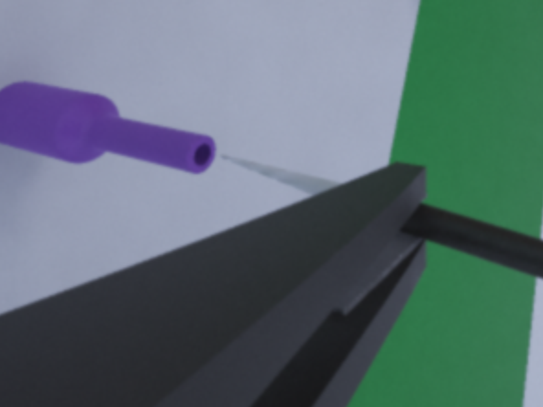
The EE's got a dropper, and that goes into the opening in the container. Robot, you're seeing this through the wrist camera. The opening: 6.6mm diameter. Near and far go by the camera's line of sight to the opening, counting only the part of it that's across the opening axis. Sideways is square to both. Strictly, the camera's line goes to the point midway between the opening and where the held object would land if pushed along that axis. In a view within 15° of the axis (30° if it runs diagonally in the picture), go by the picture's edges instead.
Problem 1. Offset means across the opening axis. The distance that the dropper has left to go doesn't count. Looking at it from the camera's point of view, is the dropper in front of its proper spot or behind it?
behind
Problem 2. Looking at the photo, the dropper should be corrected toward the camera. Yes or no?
Yes
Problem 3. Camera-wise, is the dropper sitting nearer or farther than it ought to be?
farther
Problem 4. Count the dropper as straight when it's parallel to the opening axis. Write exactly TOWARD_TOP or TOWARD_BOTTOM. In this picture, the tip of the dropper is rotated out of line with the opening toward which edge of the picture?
TOWARD_TOP
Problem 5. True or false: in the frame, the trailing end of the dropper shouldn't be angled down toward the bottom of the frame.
True
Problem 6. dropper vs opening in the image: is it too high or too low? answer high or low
high
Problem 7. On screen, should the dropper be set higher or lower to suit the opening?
lower
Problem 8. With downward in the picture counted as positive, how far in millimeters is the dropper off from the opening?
-0.8 mm
